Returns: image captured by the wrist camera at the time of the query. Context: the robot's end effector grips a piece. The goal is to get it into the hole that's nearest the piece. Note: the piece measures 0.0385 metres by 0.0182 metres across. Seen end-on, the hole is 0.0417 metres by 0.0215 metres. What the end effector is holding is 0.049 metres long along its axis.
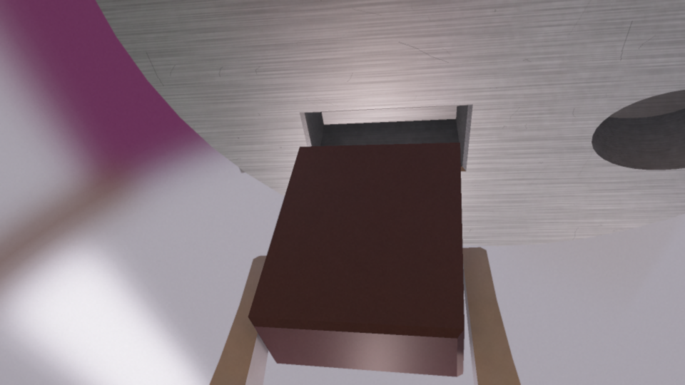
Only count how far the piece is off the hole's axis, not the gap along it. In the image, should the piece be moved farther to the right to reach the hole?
Yes

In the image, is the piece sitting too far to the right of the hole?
No

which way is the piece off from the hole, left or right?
left

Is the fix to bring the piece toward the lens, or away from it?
Away from the lens, 1.4 mm.

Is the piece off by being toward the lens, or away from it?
Toward the lens, 1.4 mm.

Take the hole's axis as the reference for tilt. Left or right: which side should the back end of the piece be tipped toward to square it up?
Right

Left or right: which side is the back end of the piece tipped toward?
Left

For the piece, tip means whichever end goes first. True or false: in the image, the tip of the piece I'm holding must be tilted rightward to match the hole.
False

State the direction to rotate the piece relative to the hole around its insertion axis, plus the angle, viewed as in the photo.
clockwise, 3°
